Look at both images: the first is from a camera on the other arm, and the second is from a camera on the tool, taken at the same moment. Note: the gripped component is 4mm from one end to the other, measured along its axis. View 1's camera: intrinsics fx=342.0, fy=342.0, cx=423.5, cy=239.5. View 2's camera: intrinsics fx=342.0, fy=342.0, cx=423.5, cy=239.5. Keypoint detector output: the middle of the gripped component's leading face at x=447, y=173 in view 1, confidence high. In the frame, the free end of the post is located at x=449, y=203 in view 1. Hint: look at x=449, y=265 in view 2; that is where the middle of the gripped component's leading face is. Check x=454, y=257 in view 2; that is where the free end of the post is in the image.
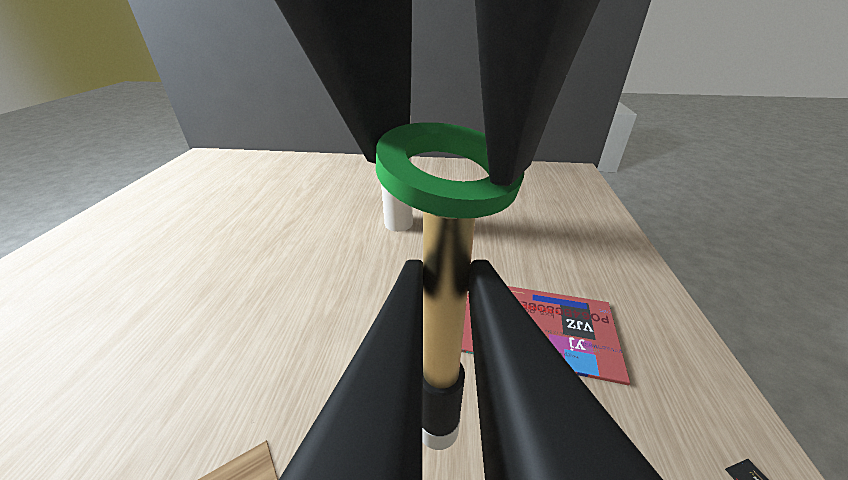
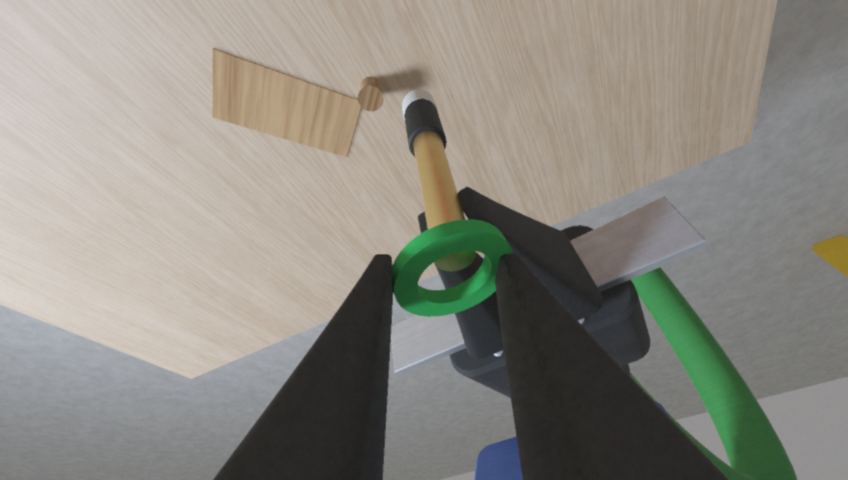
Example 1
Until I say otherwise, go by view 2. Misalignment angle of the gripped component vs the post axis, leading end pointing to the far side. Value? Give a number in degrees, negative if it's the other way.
-3

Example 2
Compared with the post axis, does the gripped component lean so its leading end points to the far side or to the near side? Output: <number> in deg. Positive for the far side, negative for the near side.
-3

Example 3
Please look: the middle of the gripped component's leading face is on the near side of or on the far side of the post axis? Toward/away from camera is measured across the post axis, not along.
near side

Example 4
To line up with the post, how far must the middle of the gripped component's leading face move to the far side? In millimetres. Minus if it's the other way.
3

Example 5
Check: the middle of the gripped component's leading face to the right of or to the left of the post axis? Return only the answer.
left

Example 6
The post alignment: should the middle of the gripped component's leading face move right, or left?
right

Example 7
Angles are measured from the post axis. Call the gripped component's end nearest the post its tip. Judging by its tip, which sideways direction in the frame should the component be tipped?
Right

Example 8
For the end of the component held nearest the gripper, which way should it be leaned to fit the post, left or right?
left
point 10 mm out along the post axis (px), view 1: x=452, y=157
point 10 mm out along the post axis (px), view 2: x=461, y=287
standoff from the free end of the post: 5 mm
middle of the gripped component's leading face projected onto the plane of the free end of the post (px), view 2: x=446, y=250
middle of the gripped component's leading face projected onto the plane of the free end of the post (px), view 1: x=446, y=195
